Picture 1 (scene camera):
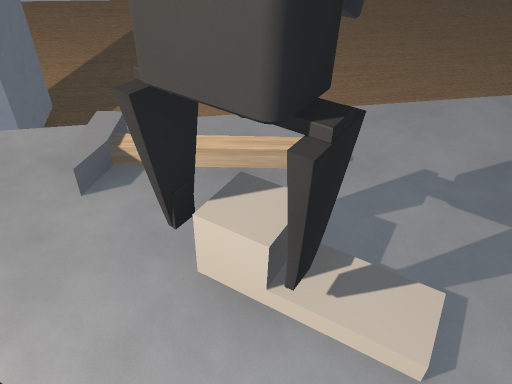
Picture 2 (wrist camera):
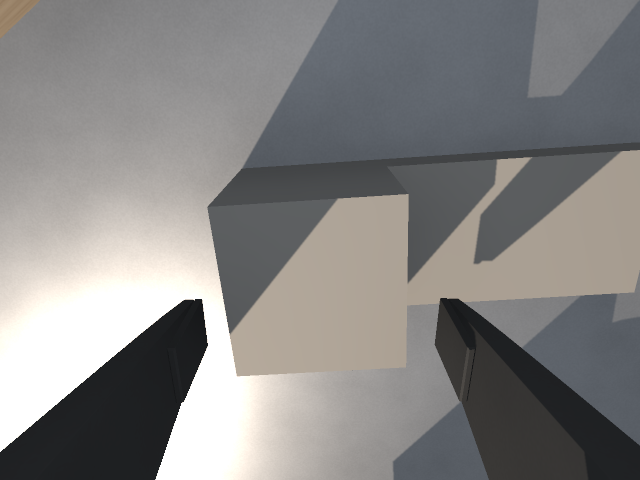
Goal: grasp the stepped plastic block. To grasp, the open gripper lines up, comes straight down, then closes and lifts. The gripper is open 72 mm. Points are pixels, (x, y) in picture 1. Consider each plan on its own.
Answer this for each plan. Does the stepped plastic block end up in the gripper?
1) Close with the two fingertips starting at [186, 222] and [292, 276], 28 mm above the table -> Yes
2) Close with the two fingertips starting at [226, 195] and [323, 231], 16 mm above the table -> Yes
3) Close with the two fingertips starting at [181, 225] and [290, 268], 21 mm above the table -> Yes
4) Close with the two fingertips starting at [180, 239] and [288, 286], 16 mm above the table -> Yes
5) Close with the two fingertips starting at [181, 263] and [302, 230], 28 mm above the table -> No
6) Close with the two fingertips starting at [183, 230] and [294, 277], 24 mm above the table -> Yes
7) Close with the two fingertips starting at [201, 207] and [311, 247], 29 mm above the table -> Yes
